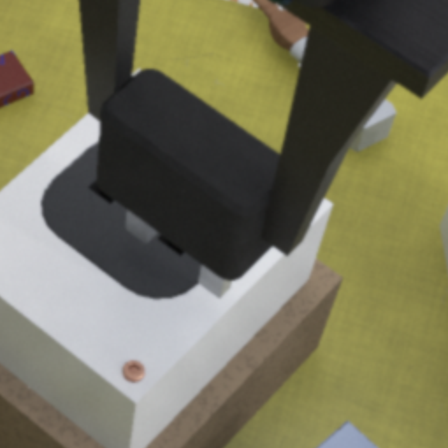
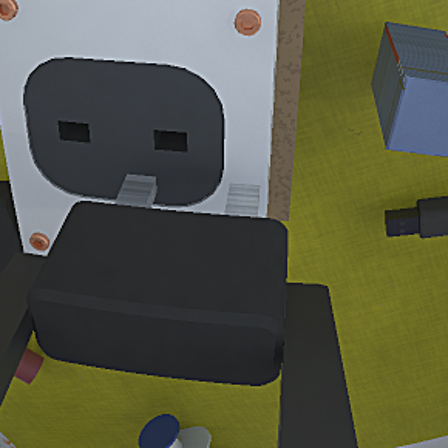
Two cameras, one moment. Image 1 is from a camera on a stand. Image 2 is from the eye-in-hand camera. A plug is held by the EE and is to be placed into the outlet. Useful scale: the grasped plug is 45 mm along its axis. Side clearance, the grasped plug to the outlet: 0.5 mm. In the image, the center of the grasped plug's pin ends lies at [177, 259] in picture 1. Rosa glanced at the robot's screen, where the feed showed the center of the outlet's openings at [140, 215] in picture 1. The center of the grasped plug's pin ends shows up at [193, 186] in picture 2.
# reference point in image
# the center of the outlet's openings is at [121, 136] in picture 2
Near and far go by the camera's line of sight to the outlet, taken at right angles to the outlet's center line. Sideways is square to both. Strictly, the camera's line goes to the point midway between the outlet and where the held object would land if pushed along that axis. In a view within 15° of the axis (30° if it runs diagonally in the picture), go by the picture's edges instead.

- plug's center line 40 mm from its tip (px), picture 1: [194, 151]
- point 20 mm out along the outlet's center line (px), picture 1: [146, 163]
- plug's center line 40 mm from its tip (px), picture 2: [156, 324]
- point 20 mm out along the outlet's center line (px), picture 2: [95, 188]
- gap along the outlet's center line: 6 mm
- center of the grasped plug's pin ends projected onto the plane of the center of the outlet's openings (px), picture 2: [197, 170]
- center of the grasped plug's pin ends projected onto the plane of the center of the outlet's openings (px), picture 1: [174, 273]
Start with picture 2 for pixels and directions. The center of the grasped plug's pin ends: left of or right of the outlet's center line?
right
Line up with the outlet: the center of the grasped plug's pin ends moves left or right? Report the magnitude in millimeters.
left, 18 mm
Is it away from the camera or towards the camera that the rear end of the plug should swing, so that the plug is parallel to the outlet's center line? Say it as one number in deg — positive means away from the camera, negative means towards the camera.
0
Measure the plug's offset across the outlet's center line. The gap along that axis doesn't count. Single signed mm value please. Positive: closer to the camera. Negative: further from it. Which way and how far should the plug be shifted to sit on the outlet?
1
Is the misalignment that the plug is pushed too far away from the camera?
Yes
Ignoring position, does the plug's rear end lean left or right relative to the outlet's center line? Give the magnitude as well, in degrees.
0°
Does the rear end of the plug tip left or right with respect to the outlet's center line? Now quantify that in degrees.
0°
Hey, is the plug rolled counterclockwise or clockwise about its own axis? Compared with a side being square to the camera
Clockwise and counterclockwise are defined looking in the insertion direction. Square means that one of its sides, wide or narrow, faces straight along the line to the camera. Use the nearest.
counterclockwise
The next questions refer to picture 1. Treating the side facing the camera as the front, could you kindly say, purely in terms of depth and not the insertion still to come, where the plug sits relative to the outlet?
In front of it
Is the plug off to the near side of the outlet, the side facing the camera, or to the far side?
near
